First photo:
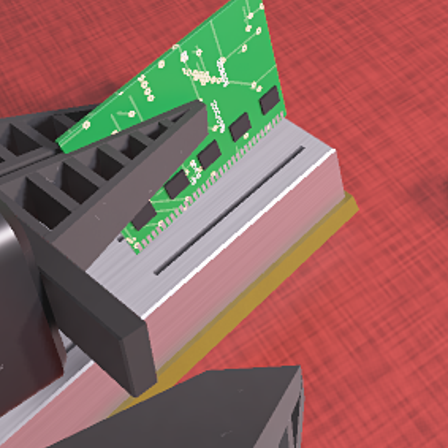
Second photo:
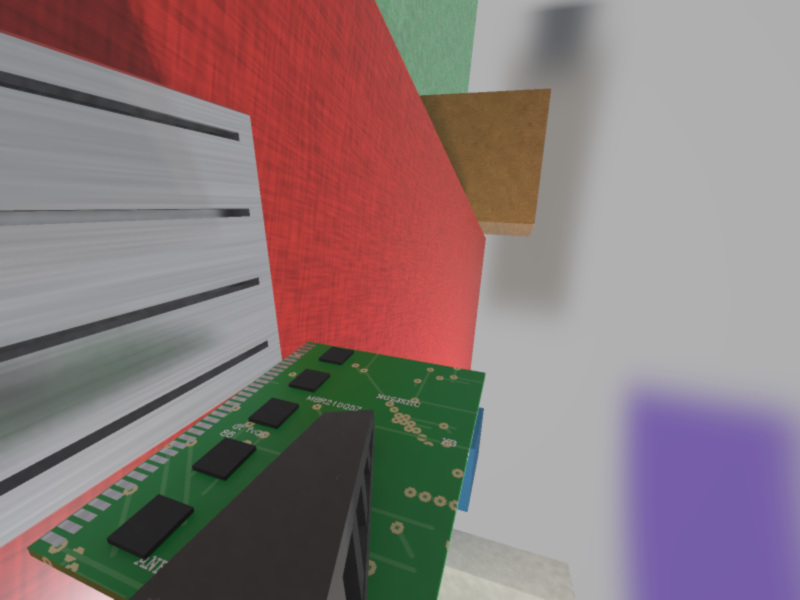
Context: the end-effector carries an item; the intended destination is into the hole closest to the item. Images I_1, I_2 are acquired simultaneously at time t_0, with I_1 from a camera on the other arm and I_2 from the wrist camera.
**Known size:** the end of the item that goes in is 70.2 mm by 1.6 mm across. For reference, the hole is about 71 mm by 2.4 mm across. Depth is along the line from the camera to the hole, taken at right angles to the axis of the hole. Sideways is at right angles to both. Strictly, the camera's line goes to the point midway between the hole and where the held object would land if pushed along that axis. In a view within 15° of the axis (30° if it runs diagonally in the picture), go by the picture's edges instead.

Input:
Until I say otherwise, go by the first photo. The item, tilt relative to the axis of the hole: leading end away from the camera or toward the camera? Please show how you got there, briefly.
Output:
Leading end at [214, 180]
50 mm back along its center line: [169, 70]
If it were straight, that would be at [161, 62]
The difference has a component of 9.6 px toward the camera
At about 2.4 px/mm, that's 9.6 / 2.4 = 4.0 mm
Its back end leans asin(4.0 / 50) = 5° that way, so its leading end points away from the camera
Final answer: away
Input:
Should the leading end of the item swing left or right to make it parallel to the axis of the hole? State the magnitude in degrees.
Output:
1° right
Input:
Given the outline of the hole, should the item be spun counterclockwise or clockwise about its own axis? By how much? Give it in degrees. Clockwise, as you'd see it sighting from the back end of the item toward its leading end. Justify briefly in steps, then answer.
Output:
Across its leading end, its midline runs from [139, 250] to [282, 116]
Matched to the hole, that would run from [134, 247] to [286, 119]
So it's rolled about 4° counterclockwise
Final answer: 4° clockwise
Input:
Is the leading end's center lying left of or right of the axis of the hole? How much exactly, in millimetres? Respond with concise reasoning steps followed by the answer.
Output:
Leading end at [214, 180], hole at [232, 207]
Gap along the axis ≈ 16.9 mm
Pushed straight in, it lands at [228, 210]
Its miss has a component of 5.3 px left
Scale that way ≈ 2.86 px/mm
Offset = 5.3 / 2.86 = 1.9 mm
Final answer: 1.9 mm left
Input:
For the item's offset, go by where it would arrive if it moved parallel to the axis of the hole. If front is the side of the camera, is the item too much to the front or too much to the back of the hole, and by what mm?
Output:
Too much to the front, 0.7 mm.
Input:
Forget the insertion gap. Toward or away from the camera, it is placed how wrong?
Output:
Too much toward the camera
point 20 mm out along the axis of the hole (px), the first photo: [216, 170]
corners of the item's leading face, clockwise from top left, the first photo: [137, 249], [280, 115], [284, 118], [140, 252]
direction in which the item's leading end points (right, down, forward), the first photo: [0.05, 0.50, 0.86]
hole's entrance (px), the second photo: [174, 394]
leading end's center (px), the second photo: [222, 406]
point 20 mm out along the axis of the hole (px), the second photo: [239, 404]
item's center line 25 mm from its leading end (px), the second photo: [319, 432]
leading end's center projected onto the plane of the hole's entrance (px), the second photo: [167, 397]
